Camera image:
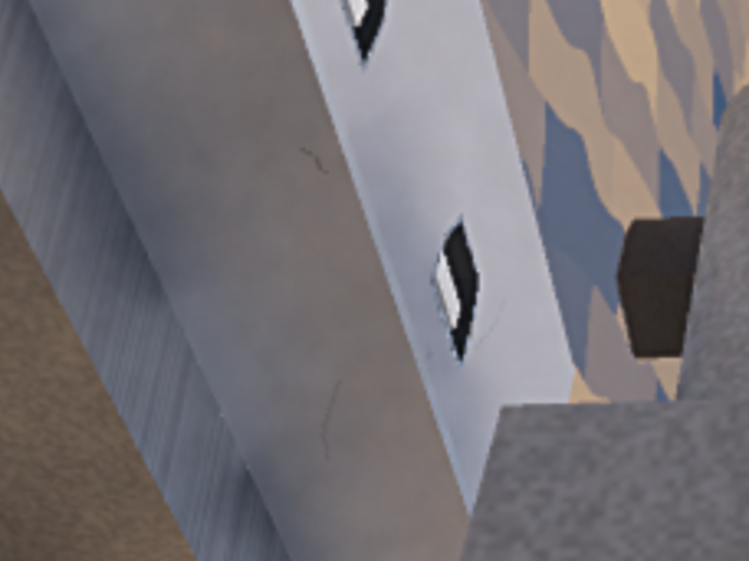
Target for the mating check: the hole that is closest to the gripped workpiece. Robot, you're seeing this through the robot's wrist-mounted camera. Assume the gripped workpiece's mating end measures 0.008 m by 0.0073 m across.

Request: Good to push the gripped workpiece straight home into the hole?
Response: Yes. It's lined up and straight, so push it straight in.

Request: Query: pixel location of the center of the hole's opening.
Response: (458, 286)

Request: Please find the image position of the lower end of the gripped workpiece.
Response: (629, 282)

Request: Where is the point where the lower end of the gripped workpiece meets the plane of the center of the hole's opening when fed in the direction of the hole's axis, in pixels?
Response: (457, 287)
